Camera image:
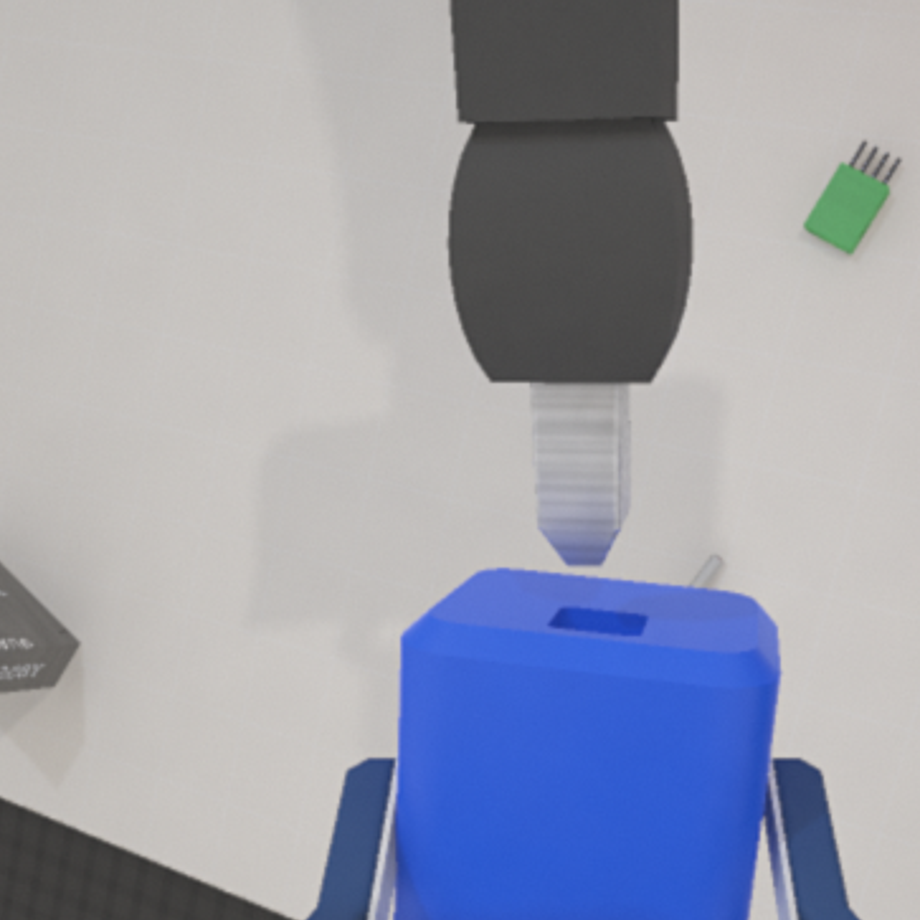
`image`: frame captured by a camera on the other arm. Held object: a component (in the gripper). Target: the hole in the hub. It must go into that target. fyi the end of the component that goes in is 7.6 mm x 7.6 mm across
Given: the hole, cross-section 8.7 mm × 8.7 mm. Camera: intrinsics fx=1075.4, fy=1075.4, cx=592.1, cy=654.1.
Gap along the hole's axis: 0.6 cm
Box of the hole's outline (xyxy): [545, 605, 649, 637]

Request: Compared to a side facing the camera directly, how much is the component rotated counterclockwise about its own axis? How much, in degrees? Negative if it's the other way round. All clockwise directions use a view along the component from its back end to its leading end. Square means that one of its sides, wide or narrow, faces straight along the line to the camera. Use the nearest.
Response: -10
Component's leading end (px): (586, 560)
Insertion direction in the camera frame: [-0.08, 0.96, 0.28]

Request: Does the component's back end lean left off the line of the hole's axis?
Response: Yes

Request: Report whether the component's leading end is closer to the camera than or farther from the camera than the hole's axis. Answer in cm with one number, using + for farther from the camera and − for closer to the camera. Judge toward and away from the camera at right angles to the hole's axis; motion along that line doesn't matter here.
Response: +0.1
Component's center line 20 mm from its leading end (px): (580, 338)
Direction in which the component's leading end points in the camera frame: [0.02, 0.91, 0.42]

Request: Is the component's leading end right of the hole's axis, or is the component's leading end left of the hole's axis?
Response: Left

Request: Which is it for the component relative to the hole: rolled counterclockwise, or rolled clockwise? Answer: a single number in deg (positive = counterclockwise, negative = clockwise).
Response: -1

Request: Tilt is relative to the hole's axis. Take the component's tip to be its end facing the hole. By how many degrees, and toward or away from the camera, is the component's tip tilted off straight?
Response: 9 degrees, away from the camera.

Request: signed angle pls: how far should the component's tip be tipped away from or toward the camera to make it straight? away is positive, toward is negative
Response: -9°
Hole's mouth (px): (599, 620)
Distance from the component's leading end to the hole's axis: 0.2 cm
